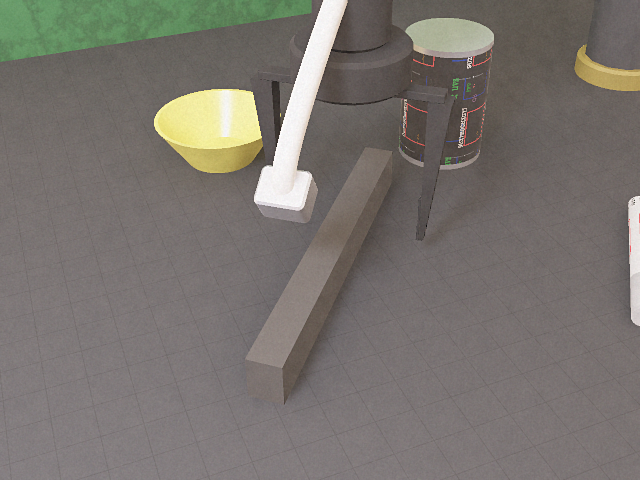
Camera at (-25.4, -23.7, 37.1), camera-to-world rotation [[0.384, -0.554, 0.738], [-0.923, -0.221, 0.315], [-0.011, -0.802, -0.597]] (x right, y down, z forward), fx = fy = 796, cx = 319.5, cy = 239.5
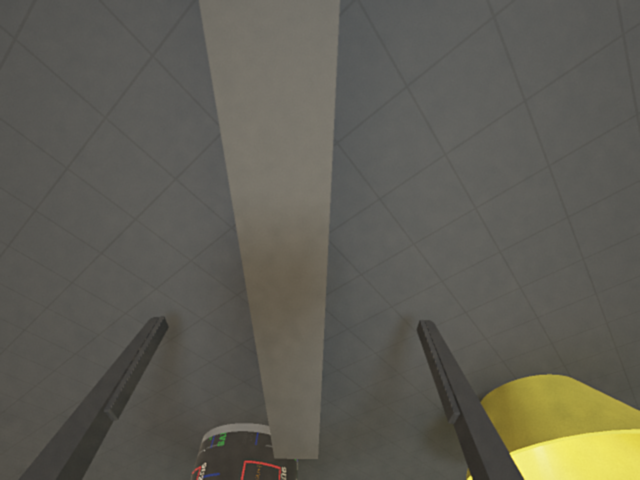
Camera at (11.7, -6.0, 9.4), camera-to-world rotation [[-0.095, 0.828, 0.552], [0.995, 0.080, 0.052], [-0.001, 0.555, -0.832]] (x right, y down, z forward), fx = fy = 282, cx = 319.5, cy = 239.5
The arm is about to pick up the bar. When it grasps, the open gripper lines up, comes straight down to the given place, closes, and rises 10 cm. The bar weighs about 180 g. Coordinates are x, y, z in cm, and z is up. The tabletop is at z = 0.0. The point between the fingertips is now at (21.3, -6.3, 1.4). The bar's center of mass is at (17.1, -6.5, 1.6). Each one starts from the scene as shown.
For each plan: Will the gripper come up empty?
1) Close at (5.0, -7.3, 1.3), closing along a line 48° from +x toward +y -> Yes.
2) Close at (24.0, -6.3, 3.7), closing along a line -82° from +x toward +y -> Yes.
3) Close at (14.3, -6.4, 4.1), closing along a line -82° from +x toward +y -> Yes.
